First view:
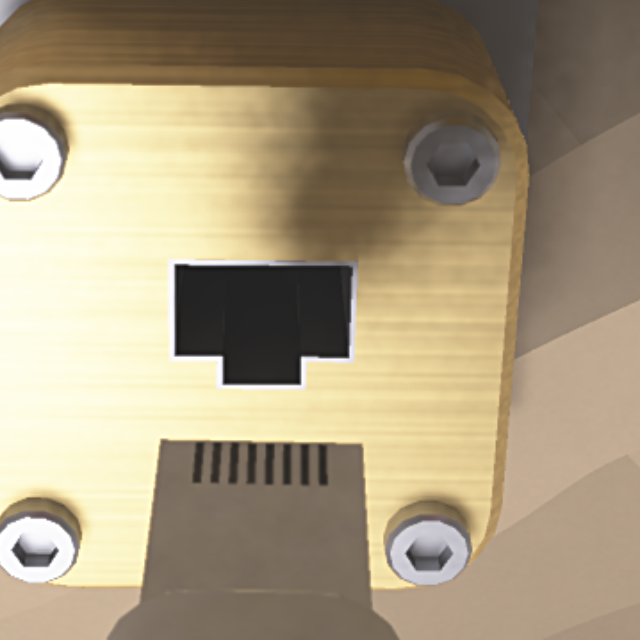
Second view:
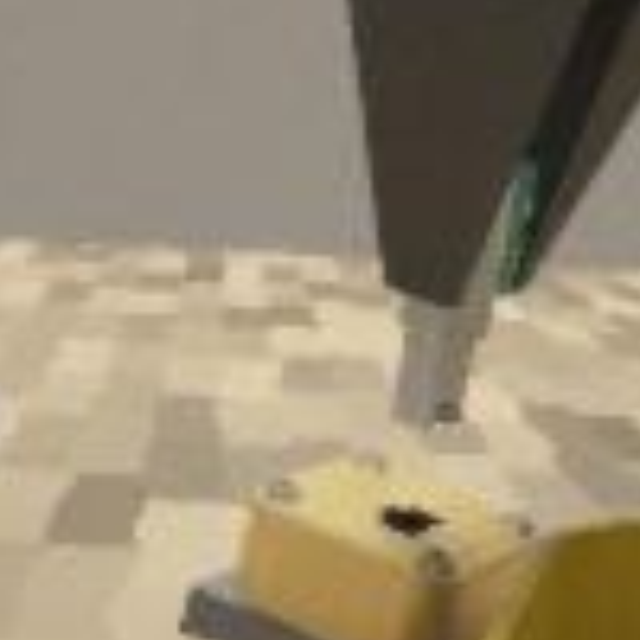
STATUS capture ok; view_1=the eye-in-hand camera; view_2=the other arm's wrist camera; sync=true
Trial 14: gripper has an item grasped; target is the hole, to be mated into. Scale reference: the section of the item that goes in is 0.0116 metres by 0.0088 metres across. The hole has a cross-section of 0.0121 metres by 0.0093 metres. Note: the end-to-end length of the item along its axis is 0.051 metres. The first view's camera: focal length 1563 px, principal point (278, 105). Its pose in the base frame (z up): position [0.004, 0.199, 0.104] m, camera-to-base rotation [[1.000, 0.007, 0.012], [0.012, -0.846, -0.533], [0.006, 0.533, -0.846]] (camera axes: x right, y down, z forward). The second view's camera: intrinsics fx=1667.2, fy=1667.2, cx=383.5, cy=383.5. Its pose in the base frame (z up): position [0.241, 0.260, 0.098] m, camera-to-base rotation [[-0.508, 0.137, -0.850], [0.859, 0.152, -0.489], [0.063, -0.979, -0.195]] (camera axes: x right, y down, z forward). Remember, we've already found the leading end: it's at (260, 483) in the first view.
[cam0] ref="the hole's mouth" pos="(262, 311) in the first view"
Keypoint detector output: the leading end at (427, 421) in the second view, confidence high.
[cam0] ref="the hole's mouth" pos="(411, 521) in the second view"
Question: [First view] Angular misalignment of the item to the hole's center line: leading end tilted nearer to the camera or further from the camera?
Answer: nearer
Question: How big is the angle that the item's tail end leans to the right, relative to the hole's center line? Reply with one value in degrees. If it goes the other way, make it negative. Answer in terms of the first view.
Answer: -1.2
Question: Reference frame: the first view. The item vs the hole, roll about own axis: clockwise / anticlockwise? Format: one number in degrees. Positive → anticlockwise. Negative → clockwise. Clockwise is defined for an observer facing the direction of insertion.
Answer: 0.0
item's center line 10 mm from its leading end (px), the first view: (256, 609)
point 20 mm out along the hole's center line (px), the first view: (262, 482)
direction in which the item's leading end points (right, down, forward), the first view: [0.01, -0.45, 0.90]
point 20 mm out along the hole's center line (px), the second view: (439, 410)
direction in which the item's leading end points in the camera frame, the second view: [-0.16, 0.96, 0.23]
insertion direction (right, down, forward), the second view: [-0.23, 0.93, 0.29]
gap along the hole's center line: 17.5 mm
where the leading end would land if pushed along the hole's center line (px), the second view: (402, 517)
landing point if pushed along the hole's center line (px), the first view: (260, 334)
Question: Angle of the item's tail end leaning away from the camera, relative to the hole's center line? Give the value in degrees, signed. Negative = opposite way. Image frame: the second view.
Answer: +3.4
